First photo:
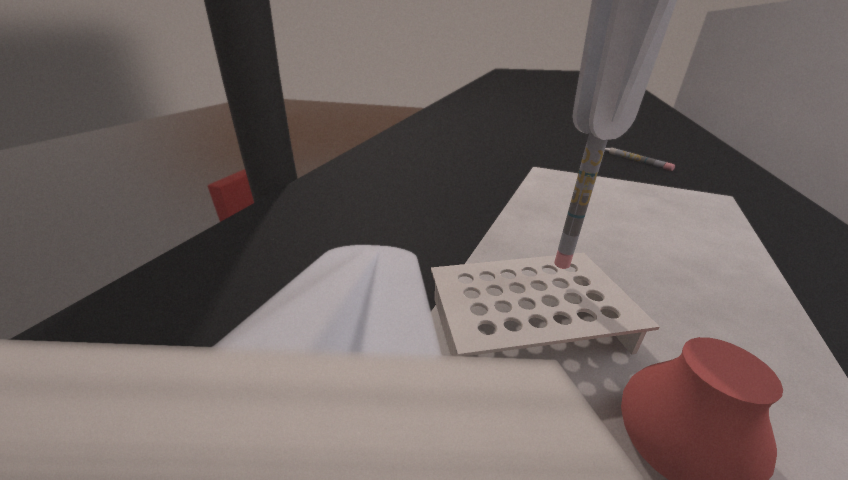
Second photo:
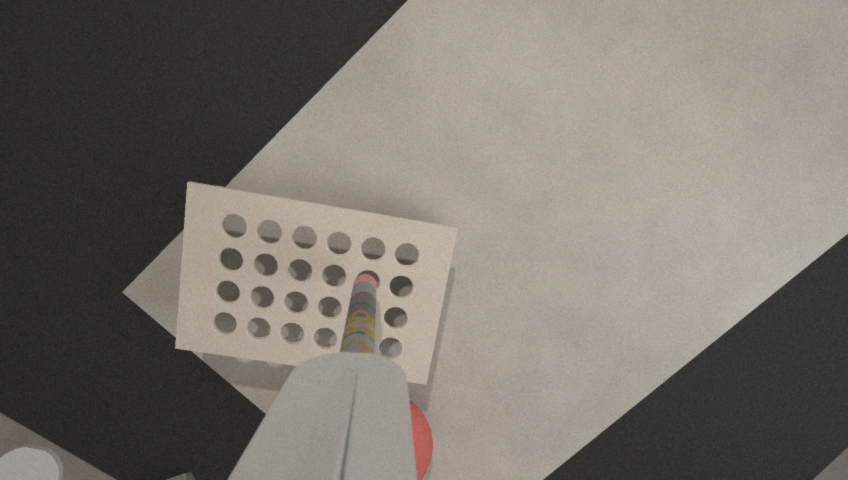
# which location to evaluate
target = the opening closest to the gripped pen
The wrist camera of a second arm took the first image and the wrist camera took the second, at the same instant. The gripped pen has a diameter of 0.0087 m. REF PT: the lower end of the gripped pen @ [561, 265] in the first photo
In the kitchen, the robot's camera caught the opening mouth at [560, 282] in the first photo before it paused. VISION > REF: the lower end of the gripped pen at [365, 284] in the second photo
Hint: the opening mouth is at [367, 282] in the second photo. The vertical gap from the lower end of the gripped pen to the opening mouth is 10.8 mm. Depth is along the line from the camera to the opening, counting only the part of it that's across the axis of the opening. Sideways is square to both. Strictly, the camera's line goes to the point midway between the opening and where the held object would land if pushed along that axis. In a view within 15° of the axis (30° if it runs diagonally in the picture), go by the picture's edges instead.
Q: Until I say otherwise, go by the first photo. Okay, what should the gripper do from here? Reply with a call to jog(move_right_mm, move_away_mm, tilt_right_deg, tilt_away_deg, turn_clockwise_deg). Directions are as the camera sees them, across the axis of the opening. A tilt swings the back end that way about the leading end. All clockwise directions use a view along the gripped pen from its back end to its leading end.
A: jog(1.8, -1.7, -1, -3, 0)
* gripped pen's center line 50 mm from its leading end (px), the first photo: [584, 183]
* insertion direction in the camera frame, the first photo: [0.00, 0.86, 0.52]
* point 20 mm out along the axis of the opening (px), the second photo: [363, 299]
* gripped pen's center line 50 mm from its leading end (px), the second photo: [358, 338]
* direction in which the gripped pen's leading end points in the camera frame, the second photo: [-0.09, -0.20, 0.98]
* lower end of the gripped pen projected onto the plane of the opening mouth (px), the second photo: [367, 276]
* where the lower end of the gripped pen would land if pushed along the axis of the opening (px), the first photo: [557, 280]

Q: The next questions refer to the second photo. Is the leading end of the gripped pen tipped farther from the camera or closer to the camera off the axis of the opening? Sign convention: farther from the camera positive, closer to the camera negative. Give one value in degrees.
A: 2

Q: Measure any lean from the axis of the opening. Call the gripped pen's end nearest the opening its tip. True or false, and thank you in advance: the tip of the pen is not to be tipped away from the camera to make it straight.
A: True

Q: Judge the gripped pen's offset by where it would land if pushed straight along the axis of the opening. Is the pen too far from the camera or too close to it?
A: Too close to the camera, by 2.4 mm.
